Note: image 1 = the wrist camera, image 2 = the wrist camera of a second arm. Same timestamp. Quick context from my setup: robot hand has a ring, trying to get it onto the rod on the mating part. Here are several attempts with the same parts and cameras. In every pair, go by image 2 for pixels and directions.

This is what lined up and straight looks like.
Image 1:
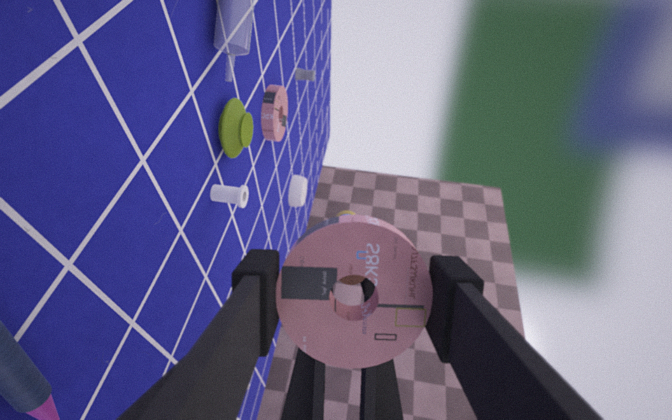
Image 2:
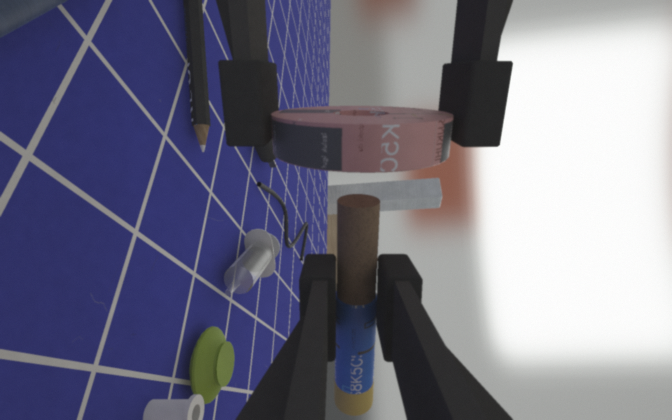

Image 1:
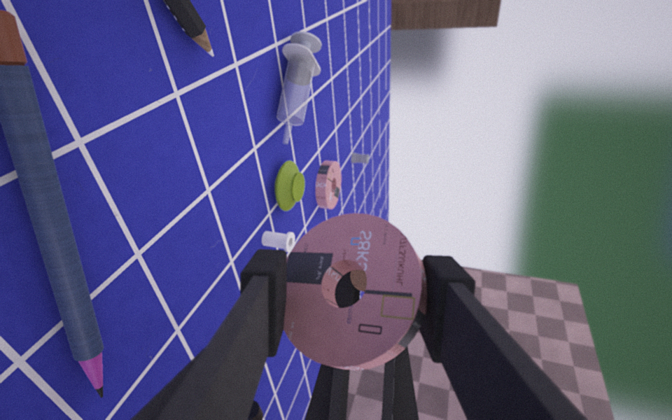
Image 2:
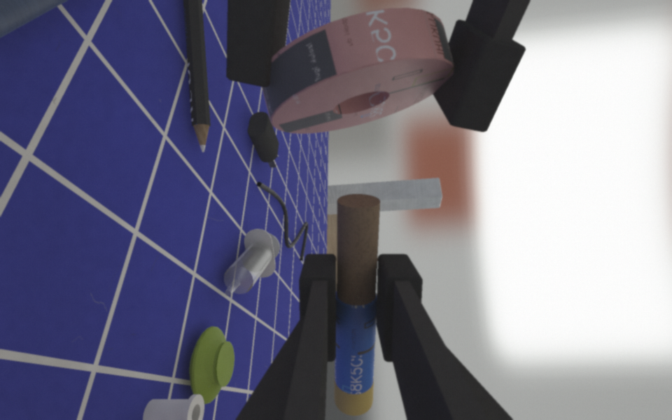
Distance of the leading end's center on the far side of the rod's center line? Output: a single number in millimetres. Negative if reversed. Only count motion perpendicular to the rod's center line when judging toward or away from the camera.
-2.8
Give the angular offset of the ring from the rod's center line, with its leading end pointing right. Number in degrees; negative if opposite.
16
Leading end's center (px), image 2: (361, 103)

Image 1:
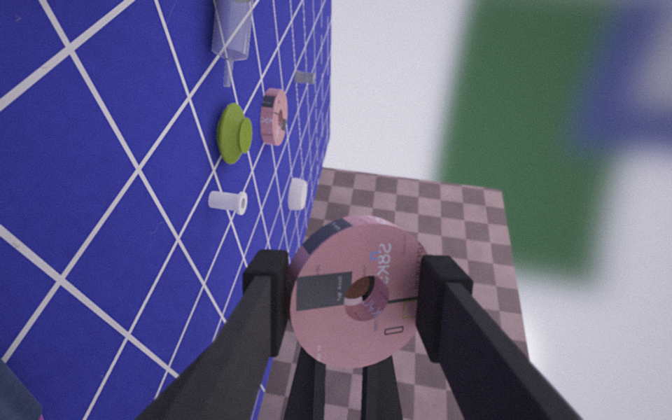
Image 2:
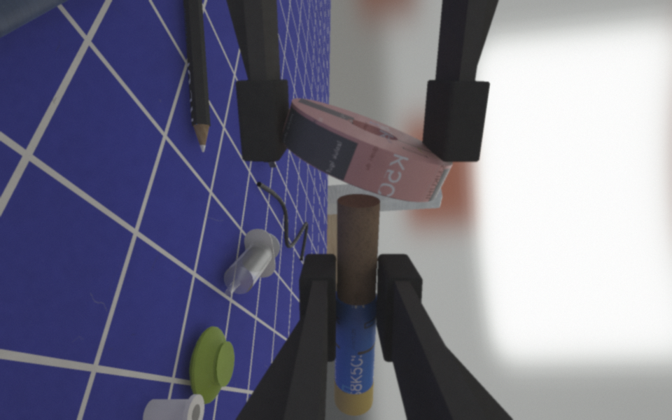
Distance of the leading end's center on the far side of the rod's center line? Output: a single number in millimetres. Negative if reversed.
3.8
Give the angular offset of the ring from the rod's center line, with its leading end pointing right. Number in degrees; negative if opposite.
-20
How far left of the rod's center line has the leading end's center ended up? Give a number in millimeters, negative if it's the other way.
0.1
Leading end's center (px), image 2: (359, 163)

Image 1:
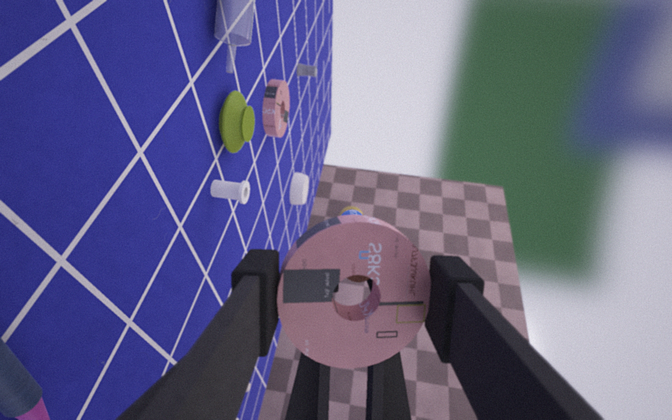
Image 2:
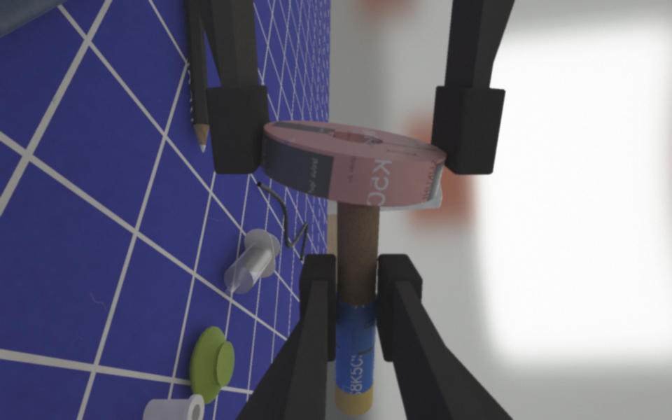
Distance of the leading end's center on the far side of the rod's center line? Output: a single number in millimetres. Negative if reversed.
-4.0
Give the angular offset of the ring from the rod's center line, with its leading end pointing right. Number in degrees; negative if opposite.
-8
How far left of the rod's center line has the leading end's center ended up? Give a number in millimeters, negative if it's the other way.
3.0
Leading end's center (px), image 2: (349, 175)
